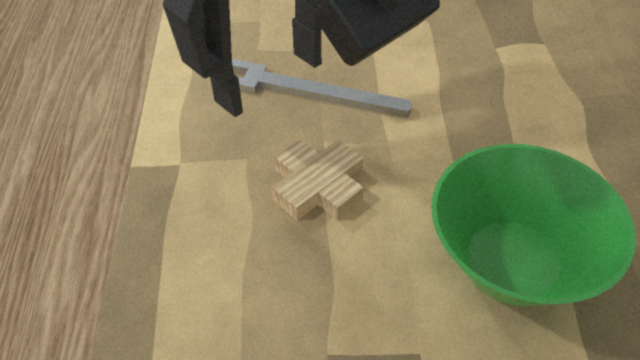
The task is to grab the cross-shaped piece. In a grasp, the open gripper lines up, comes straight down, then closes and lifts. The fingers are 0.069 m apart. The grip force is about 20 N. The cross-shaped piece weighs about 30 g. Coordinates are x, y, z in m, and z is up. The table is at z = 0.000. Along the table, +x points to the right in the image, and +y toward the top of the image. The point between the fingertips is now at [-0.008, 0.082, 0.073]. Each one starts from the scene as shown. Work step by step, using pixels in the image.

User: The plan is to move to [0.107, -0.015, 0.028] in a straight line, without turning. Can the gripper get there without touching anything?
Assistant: Path of the gripper's tip: [269, 82] to [432, 223]
Height above the table: 0.073 m to 0.028 m
After 0.132 m, a finger hits the bowl at [454, 163].
Answer: No

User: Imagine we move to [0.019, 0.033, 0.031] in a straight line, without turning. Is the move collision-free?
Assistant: Path of the gripper's tip: [269, 82] to [306, 169]
Height above the table: 0.073 m to 0.031 m
Nothing is in the way.
Answer: Yes

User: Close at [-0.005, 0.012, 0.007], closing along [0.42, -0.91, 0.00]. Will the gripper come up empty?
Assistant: Open fingertips: [257, 179] and [292, 246]
Their height above the table: 0.007 m
Way in: clear.
The fingers overlap it by 0.009 m from their tips.
They meet a corner or a slope.
That's too steep for friction to hold.
Answer: Yes
